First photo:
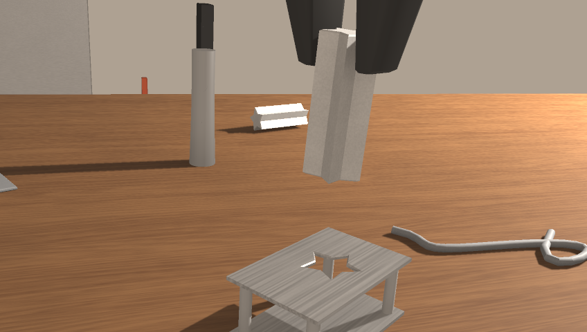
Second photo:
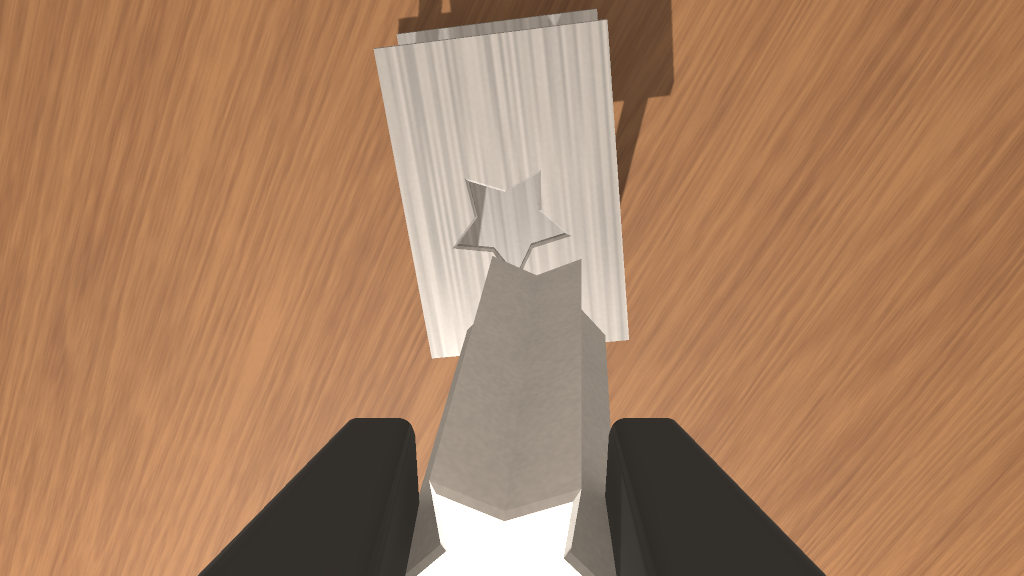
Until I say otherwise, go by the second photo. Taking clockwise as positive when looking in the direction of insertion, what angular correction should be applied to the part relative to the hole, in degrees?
-7°

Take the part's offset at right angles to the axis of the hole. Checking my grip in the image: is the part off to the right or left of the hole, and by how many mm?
Right, 5.6 mm

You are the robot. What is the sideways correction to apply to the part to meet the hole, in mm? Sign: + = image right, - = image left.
-5.6 mm

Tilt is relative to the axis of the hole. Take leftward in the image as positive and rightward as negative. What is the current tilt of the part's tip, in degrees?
-3°

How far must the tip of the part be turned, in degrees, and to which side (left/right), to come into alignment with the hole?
3 degrees, left

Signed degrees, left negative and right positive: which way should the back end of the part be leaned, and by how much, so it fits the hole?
+3°

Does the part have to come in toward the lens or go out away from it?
in
